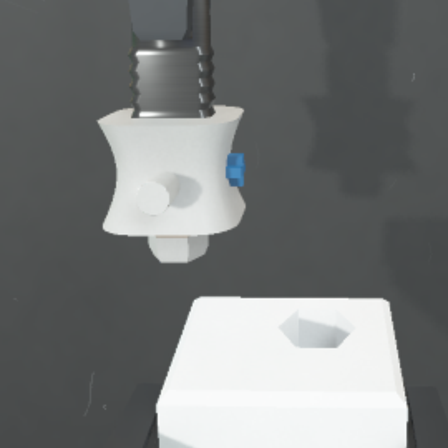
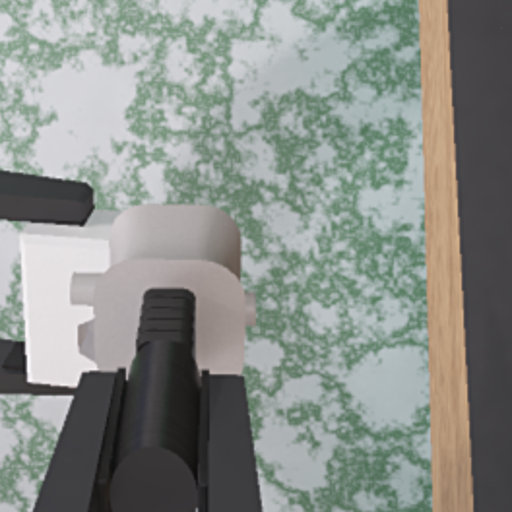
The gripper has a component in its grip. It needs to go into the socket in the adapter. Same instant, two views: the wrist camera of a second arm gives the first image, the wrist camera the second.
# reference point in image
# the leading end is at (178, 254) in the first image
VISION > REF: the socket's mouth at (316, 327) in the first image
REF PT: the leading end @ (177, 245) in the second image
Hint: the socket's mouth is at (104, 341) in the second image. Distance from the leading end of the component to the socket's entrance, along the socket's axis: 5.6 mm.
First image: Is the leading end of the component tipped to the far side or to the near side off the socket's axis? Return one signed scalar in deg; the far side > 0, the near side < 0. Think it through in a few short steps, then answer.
Leading end at (178, 254)
30 mm back along its center line: (174, 114)
If it were straight, that would be at (171, 118)
The difference has a component of 4.4 px to the far side
At about 1.33 px/mm, that's 4.4 / 1.33 = 3.3 mm
Its back end leans asin(3.3 / 30) = 6° that way, so its leading end points to the near side
Answer: -6

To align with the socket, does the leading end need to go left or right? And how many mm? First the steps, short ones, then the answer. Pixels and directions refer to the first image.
Leading end at (178, 254), socket at (316, 327)
Gap along the axis ≈ 5.6 mm
Pushed straight in, it lands at (180, 278)
Its miss has a component of 134.5 px left
Scale that way ≈ 4.99 px/mm
Offset = 134.5 / 4.99 = 27.0 mm
Answer: right, 27.0 mm

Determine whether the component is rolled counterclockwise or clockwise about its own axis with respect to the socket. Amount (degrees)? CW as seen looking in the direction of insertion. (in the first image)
0°

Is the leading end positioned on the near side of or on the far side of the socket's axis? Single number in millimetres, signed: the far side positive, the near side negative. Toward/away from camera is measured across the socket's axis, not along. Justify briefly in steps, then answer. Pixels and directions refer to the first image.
The first image: leading end at (178, 254), socket at (316, 327)
The second image: leading end at (177, 245), socket at (104, 341)
Let g be the gap along the axis, d the offset away from the first image's camera, and s the offset to the right in the first image
s ≈ -26.9 mm
In the first image it looks 14.6 mm out along the axis: 0.84 g + 0.53 d + 0.06 s = 14.6
In the second image it looks 6.9 mm across the axis (right is positive): 0.89 d + 0.46 s = 6.9
Solving: g = 5.6 mm, d = 21.7 mm
Answer: +21.7
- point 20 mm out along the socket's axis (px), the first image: (316, 228)
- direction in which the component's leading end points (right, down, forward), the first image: [0.01, 0.99, 0.12]
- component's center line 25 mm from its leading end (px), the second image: (170, 313)
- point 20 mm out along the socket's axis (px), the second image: (81, 400)
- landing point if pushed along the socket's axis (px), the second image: (180, 232)

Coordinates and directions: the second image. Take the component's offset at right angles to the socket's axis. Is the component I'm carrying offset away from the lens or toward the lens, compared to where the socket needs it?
It's offset toward the lens.

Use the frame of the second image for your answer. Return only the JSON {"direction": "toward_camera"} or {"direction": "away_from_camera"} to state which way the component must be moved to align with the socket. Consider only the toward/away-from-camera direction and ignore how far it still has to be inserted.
{"direction": "away_from_camera"}
